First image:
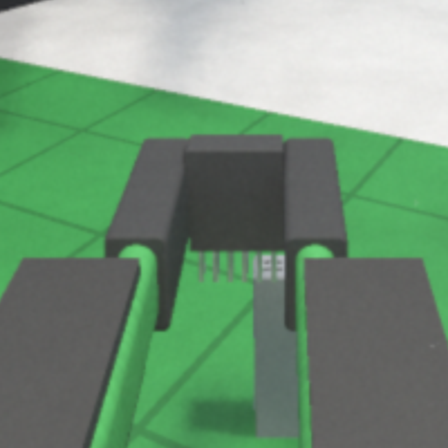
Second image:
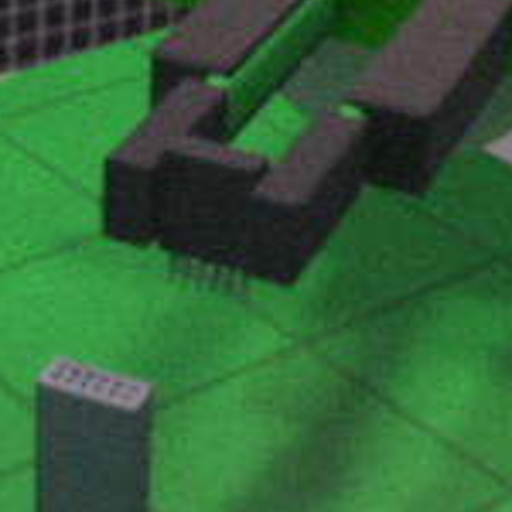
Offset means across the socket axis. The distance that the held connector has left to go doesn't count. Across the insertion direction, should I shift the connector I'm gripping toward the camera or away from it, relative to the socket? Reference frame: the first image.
I should shift it away from the camera.
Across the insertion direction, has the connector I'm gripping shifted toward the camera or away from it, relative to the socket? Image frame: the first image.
It has shifted toward the camera.
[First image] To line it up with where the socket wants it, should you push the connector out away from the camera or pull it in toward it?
Push out
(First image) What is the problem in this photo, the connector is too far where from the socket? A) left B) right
A
